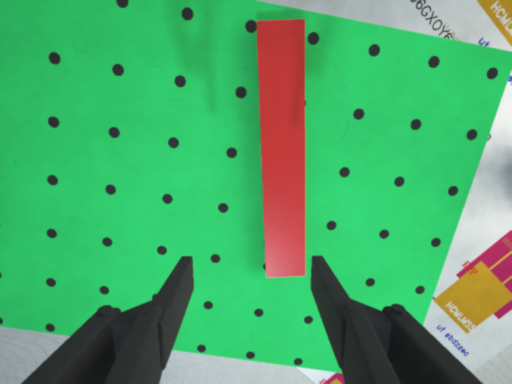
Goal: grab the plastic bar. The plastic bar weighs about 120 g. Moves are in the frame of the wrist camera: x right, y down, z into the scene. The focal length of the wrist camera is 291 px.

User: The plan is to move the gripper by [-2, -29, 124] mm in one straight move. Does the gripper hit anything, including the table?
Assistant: Yes

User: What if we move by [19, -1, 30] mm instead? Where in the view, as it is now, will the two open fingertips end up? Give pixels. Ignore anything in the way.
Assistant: [235, 257] and [333, 257]

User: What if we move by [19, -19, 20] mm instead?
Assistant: [234, 230] and [337, 230]
